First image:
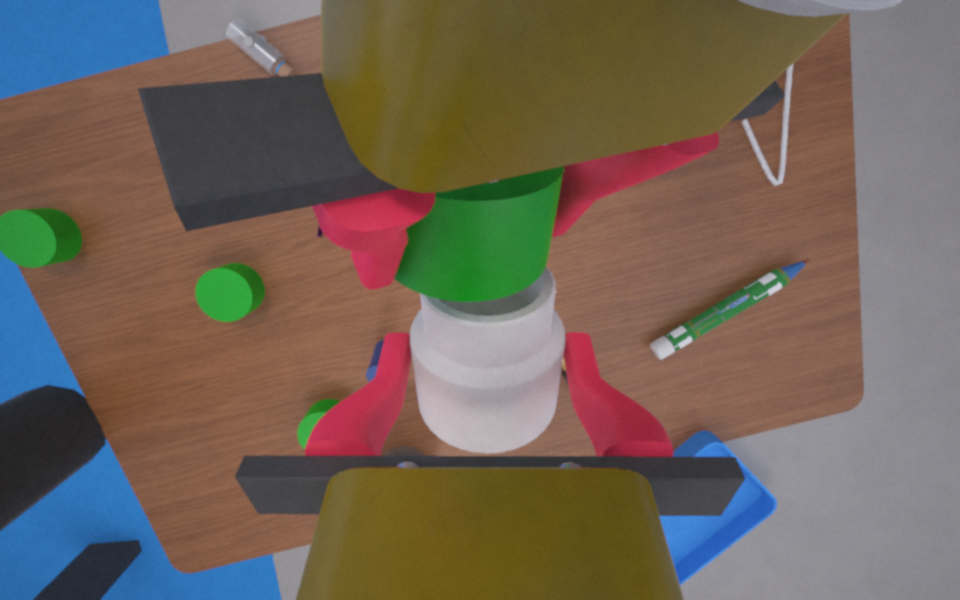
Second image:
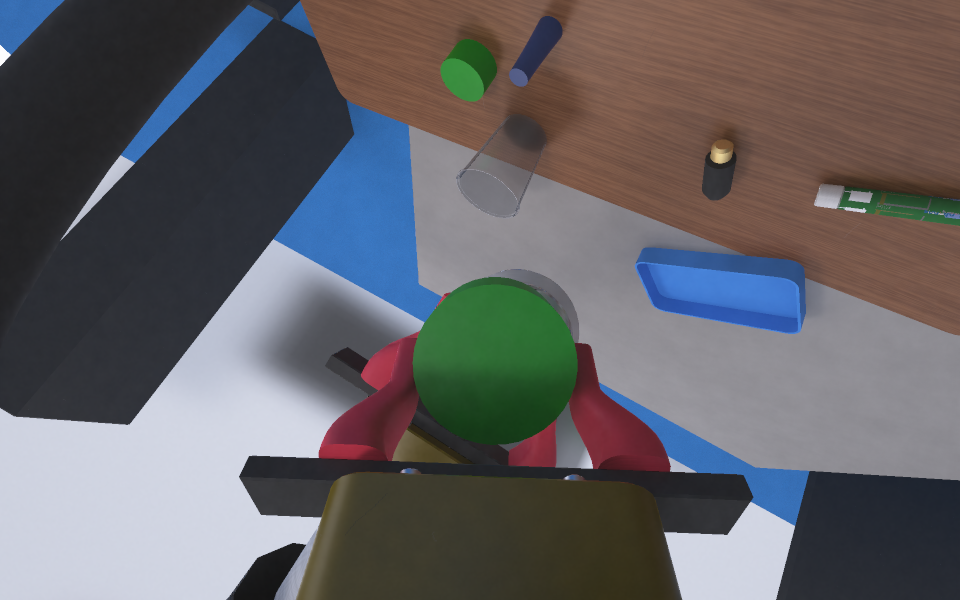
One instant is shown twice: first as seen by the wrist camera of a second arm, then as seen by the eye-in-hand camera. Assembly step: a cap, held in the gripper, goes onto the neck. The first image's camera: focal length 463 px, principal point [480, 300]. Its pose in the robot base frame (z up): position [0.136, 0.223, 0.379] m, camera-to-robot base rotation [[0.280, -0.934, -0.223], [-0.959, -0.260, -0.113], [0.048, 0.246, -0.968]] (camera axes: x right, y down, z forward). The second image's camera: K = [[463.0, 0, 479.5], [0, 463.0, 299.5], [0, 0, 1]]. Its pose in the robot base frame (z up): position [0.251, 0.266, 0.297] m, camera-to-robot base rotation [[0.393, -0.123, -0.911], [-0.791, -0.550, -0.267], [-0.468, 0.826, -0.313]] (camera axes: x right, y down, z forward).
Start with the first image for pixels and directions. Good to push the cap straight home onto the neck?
Not yet. Tilt the cap's tail end 3° left, pivoting on its leading end. Shift the cap 0.60 cm right and 0.34 cm away from the camera. Then guide it straight on.
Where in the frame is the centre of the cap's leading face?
[464, 249]
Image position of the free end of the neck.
[487, 280]
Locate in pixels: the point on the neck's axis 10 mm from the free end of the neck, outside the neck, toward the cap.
[487, 249]
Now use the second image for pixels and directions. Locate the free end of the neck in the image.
[516, 339]
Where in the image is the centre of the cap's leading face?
[494, 344]
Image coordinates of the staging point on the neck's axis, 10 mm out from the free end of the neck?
[517, 344]
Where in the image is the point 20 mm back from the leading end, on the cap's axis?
[494, 361]
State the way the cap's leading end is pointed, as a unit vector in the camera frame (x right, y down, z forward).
[0.03, -0.13, 0.99]
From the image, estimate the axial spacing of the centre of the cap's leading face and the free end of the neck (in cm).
1.22 cm
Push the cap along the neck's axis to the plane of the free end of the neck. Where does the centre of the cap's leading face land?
[496, 338]
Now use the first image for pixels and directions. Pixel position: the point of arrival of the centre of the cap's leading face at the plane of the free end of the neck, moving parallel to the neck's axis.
[465, 287]
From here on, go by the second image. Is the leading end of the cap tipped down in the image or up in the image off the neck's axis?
up
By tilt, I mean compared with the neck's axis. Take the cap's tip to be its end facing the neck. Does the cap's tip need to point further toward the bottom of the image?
Yes
